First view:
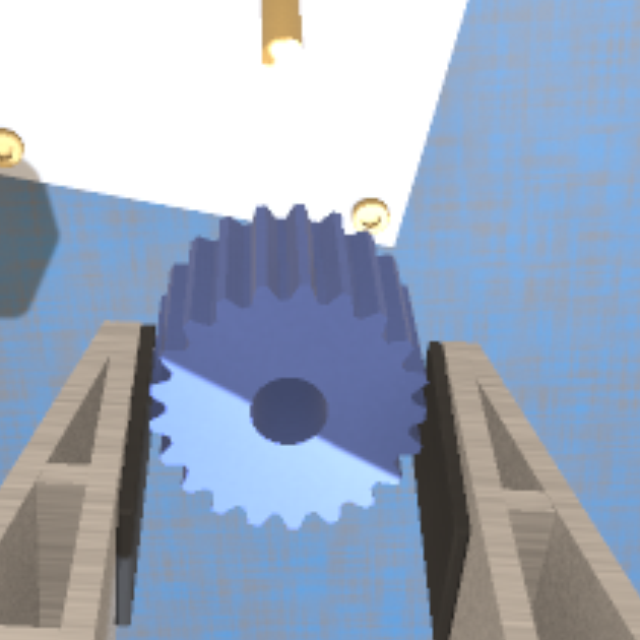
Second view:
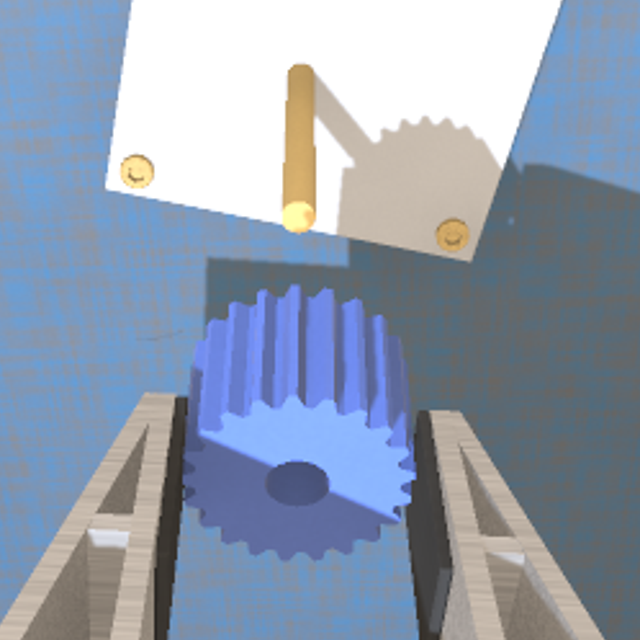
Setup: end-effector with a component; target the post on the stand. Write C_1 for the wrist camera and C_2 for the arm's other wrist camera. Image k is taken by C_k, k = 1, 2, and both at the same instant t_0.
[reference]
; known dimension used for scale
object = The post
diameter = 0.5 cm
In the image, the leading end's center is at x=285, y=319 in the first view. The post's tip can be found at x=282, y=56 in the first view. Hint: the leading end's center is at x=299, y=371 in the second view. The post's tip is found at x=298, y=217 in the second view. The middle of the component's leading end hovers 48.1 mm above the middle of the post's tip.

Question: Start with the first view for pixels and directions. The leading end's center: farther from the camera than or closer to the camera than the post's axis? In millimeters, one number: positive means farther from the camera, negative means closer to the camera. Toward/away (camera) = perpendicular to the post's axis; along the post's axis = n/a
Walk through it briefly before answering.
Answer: The first view: leading end at x=285, y=319, post at x=282, y=56
The second view: leading end at x=299, y=371, post at x=298, y=217
Let g be the gap along the axis, d the offset away from the first view's camera, and s the offset to the right in the first view
s ≈ -0.7 mm
In the first view it looks 24.7 mm out along the axis: 0.39 g + 0.92 d = 24.7
In the second view it looks 17.0 mm out along the axis: 0.47 g - 0.88 d + 0.04 s = 17.0
Solving: g = 48.2 mm, d = 6.4 mm
So: 6.4
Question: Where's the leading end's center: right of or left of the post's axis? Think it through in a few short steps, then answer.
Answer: Leading end at x=285, y=319, post at x=282, y=56
Gap along the axis ≈ 48.1 mm
Pushed straight on, it lands at x=278, y=106
Its miss has a component of 5.8 px left
Scale that way ≈ 8.27 px/mm
Offset = 5.8 / 8.27 = 0.7 mm
So: Left
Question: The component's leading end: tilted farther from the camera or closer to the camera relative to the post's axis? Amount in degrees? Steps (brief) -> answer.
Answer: Leading end at x=285, y=319
10 mm back along its center line: x=287, y=370
If it were straight, that would be at x=287, y=379
The difference has a component of 9.5 px closer to the camera
At about 9.13 px/mm, that's 9.5 / 9.13 = 1.0 mm
Its tail end leans asin(1.0 / 10) = 6° that way, so its leading end points farther from the camera
So: 6 degrees farther
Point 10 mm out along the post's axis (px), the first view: x=284, y=91
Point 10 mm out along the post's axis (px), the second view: x=297, y=252
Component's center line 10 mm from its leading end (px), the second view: x=298, y=433
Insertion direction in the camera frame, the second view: [0.02, -0.60, 0.80]
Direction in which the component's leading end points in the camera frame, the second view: [0.02, -0.68, 0.74]
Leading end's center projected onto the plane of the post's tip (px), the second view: x=302, y=176
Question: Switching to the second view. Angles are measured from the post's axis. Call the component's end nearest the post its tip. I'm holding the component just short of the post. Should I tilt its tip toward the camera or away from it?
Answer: Away from the camera.
